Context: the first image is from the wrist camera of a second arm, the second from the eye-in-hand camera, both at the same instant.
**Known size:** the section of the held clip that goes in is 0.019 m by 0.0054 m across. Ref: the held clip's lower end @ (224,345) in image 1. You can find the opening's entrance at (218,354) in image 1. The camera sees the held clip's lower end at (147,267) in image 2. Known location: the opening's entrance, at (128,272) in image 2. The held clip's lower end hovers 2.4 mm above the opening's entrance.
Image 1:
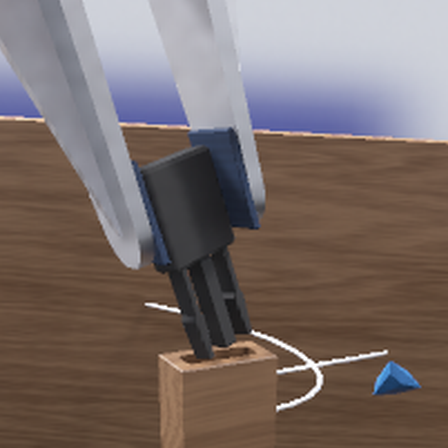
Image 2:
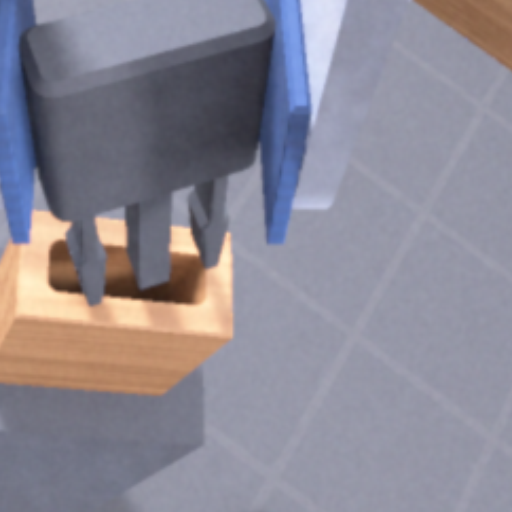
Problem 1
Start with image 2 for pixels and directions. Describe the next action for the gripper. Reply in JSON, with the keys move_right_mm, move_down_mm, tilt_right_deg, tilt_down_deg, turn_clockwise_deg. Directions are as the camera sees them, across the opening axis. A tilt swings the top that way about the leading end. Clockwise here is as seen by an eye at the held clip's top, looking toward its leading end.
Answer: {"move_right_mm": -1.8, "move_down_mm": 0.0, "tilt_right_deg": 15, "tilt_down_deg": 8, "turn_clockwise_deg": 19}

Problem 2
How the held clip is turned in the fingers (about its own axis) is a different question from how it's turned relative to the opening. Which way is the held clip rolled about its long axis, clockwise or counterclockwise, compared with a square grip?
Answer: Counterclockwise
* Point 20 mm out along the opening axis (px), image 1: (218,278)
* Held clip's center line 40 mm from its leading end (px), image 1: (176,189)
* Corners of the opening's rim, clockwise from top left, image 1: (176,356), (246,345), (259,353), (188,364)
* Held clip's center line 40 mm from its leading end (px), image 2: (147,74)
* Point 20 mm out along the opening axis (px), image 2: (172,216)
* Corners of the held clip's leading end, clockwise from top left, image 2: (75,269), (204,229), (219,266), (88,307)
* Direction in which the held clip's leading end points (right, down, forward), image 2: [0.00, 0.58, 0.82]
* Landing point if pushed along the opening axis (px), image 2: (142,273)
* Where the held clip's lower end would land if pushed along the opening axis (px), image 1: (224,353)
